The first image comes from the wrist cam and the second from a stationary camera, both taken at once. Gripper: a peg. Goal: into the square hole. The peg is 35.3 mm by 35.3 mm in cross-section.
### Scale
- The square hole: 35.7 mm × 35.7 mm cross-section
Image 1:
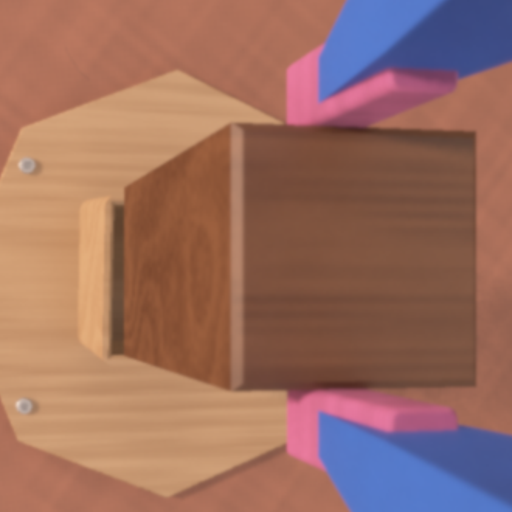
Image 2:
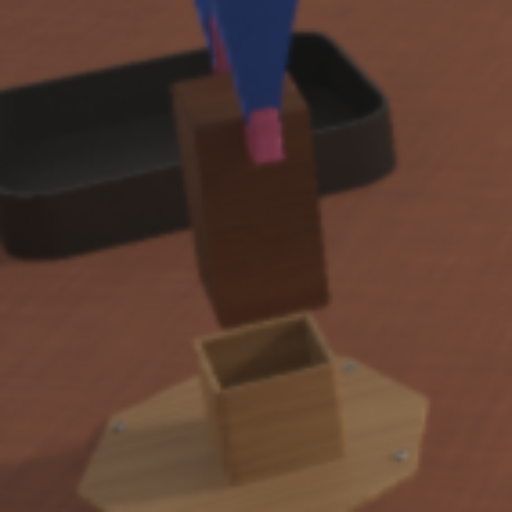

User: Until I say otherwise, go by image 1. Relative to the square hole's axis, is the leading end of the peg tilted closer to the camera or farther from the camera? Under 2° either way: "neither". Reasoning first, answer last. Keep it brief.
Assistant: Leading end at (203, 272)
50 mm back along its center line: (293, 264)
If it were straight, that would be at (296, 288)
The difference has a component of 7.6 px closer to the camera
At about 5.88 px/mm, that's 7.6 / 5.88 = 1.3 mm
Its back end leans asin(1.3 / 50) = 1° that way, so its leading end points farther from the camera
Answer: neither
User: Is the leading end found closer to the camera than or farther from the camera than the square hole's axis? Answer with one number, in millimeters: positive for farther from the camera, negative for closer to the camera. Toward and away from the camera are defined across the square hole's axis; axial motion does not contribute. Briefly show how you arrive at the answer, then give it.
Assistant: Image 1: leading end at (203, 272), square hole at (186, 281)
Image 2: leading end at (264, 294), square hole at (263, 351)
Let g be the gap along the axis, d the offset away from image 1's camera, and s the offset downward in image 1
s ≈ -2.7 mm
In image 1 it looks 3.3 mm out along the axis: 0.28 g + 0.96 d + 0.02 s = 3.3
In image 2 it looks 18.4 mm out along the axis: 0.88 g + 0.01 d + 0.48 s = 18.4
Solving: g = 22.4 mm, d = -3.0 mm
Answer: -3.0
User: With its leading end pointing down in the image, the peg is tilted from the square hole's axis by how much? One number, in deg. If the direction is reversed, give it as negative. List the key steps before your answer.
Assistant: Leading end at (203, 272)
50 mm back along its center line: (293, 264)
If it were straight, that would be at (296, 288)
The difference has a component of 22.9 px up in the image
At about 6.28 px/mm, that's 22.9 / 6.28 = 3.6 mm
Its back end leans asin(3.6 / 50) = 4° that way, so its leading end points down in the image
Answer: 4
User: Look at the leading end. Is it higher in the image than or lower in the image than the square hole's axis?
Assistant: higher
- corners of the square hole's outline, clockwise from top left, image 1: (114, 204), (259, 208), (254, 354), (111, 355)
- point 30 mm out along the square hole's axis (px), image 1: (226, 290)
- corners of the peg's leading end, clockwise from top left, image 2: (203, 281), (301, 259), (326, 306), (225, 330)
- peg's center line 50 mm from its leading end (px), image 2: (247, 160)
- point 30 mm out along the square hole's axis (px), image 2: (250, 271)
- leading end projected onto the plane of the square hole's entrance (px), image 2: (273, 353)
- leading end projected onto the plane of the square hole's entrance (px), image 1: (175, 267)
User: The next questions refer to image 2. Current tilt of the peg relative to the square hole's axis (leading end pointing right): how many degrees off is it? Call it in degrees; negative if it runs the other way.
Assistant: -1
